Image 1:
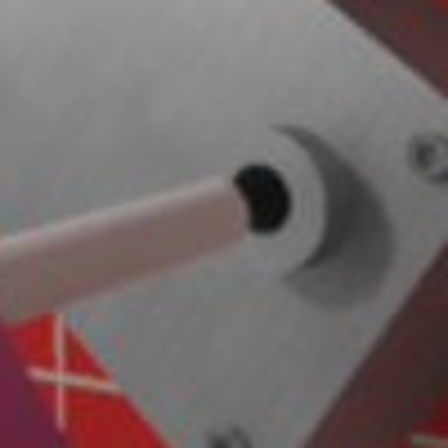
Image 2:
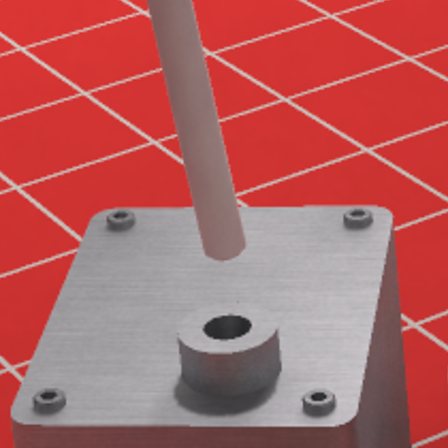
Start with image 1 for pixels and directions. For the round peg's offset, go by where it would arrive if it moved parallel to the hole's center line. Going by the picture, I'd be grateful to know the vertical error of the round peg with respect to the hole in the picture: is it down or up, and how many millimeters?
Down, 1 mm

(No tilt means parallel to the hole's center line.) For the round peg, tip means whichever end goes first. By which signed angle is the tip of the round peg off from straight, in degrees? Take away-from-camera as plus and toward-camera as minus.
-3.7°

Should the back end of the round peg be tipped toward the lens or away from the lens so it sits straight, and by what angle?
Toward the lens, 3.7°

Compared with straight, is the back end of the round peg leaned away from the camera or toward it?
Away from the camera

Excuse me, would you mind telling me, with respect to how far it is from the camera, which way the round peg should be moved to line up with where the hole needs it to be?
Farther from the camera

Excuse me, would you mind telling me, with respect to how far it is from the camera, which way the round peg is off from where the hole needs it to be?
Too near the camera

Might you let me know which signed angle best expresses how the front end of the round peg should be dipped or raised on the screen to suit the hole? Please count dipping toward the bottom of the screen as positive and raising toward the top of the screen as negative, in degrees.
+5.2°

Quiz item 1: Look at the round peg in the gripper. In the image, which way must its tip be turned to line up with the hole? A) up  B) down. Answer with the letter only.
B

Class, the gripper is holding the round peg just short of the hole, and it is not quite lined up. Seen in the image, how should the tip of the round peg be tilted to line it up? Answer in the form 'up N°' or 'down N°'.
down 5.2°
